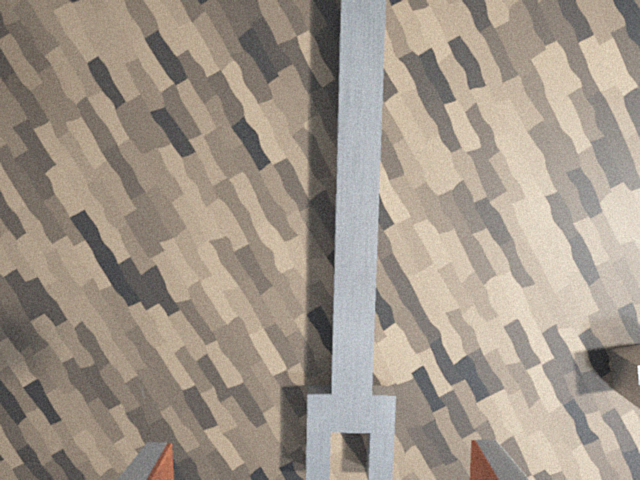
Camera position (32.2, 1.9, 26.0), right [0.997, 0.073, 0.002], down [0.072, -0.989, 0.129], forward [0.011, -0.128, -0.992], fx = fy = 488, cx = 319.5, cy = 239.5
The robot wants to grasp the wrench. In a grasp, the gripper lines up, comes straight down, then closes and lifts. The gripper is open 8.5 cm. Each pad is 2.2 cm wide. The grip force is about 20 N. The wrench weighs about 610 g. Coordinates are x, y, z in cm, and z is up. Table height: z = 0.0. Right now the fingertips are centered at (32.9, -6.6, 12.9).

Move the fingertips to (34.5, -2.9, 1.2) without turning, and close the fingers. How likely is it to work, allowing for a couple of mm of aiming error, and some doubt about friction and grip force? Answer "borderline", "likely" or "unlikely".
borderline
